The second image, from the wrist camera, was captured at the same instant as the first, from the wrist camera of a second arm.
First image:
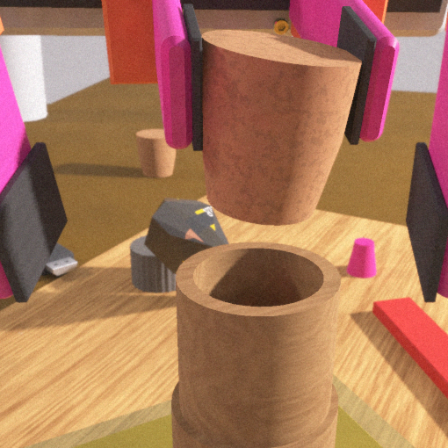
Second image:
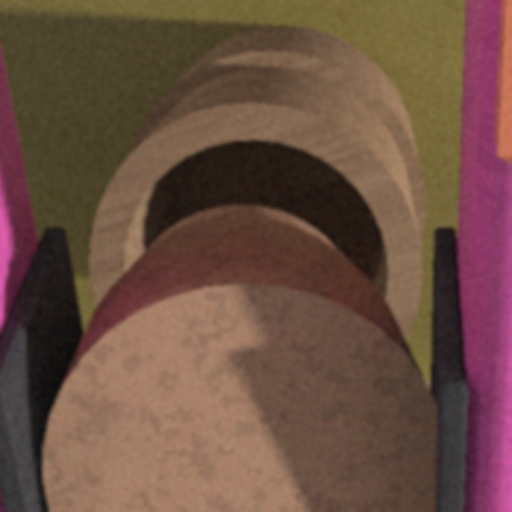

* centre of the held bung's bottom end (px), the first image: [261, 201]
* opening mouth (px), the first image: [259, 274]
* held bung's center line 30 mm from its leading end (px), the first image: [280, 64]
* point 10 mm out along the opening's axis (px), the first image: [260, 234]
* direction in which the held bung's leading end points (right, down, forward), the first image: [-0.16, 0.89, 0.43]
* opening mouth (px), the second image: [256, 273]
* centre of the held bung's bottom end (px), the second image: [243, 319]
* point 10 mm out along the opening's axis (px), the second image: [249, 297]
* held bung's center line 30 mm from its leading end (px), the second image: [247, 454]
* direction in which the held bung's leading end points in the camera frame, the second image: [-0.11, -0.44, 0.89]
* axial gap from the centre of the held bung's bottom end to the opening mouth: 18.0 mm
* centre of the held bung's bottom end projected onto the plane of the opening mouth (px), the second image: [256, 272]
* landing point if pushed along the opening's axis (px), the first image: [259, 274]
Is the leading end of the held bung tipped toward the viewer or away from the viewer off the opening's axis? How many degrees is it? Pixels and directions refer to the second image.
toward, 3 deg
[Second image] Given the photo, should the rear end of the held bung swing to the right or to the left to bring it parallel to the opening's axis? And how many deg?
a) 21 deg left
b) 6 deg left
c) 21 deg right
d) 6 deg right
b
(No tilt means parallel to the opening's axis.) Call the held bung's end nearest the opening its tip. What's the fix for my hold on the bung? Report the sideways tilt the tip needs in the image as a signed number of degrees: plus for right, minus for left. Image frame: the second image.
6°
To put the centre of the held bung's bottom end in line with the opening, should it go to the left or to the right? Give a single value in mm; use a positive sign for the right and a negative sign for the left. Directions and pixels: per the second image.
0.0
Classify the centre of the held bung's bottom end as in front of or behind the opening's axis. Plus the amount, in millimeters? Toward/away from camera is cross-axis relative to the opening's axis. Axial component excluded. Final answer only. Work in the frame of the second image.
0.0 mm
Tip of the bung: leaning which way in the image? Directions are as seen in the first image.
Left
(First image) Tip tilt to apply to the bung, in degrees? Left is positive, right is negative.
-6°
